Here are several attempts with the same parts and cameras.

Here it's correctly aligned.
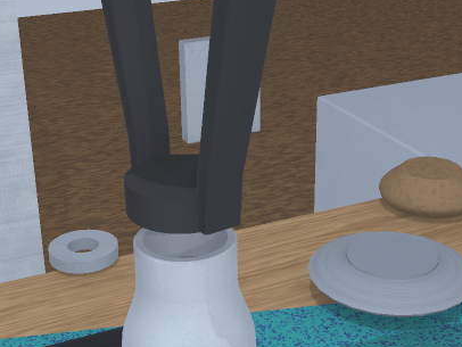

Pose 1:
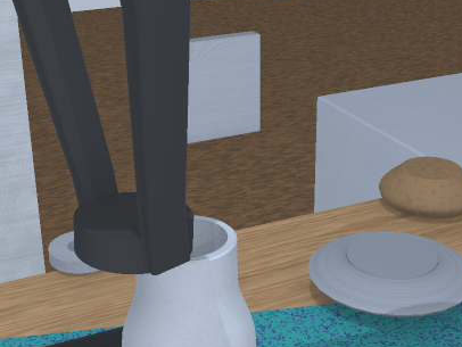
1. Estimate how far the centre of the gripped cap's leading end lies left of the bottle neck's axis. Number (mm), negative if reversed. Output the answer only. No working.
17.2
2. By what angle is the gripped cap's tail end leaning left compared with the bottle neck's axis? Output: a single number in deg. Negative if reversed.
-3
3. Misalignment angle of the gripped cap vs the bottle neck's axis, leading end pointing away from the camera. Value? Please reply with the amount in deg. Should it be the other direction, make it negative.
-2

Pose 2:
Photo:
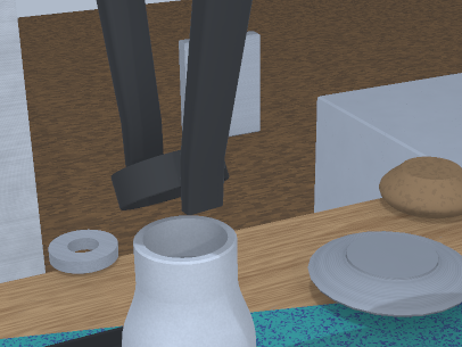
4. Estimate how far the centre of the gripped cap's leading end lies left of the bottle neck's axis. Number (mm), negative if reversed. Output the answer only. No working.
2.7
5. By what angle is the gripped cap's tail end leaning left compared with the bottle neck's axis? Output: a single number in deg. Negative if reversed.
14
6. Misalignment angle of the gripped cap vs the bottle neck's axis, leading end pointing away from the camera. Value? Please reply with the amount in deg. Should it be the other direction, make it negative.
-30

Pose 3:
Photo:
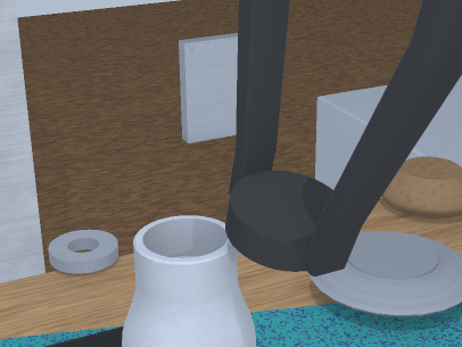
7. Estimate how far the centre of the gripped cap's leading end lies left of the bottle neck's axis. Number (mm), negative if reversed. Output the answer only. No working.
-32.6
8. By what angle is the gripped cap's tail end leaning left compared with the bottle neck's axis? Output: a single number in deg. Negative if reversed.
-9
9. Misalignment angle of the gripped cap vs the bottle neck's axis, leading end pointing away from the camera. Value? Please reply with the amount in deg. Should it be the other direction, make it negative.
11

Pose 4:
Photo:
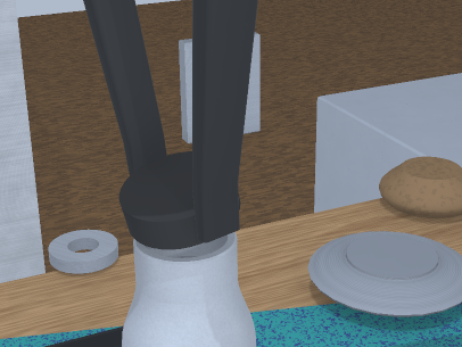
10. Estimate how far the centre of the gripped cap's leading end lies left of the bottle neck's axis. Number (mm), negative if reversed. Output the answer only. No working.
0.1
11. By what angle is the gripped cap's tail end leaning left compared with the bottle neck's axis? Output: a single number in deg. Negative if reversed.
11
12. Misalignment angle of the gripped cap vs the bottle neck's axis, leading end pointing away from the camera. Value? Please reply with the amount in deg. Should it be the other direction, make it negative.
11
